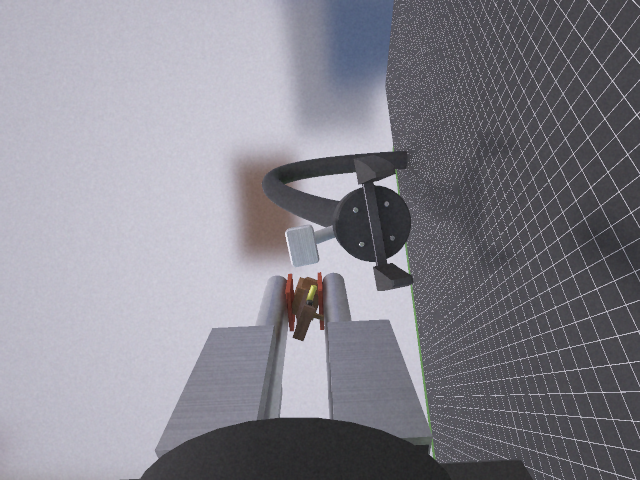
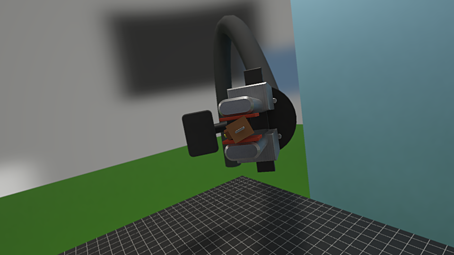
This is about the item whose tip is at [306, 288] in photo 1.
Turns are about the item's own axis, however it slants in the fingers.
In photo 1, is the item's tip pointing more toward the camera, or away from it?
away
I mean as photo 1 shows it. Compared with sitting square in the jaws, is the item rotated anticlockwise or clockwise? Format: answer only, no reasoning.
clockwise
